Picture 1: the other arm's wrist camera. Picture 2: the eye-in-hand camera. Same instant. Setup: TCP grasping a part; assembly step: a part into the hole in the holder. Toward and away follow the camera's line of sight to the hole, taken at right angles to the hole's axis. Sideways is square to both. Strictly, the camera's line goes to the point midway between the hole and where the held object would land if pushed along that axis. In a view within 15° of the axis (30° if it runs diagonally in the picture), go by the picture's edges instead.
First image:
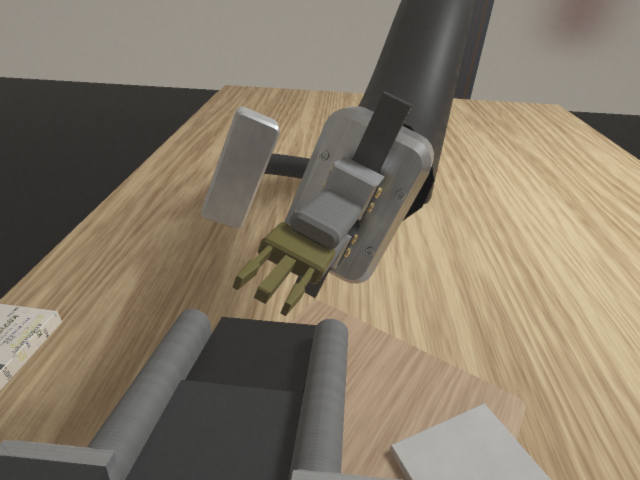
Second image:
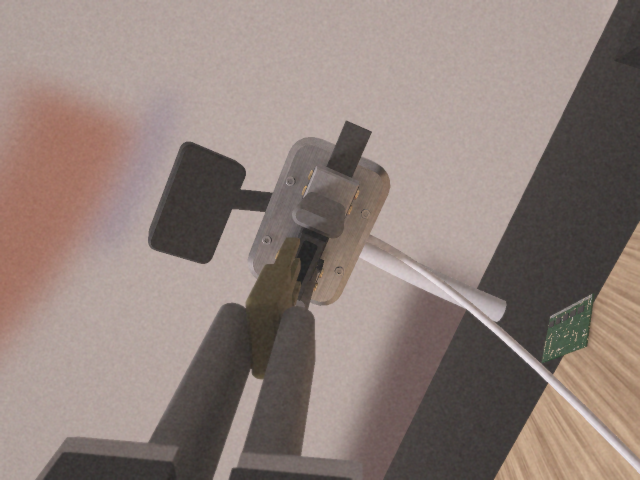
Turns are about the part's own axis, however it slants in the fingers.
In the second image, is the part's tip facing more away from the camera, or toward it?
away

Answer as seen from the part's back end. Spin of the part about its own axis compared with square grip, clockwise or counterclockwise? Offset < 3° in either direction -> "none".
none
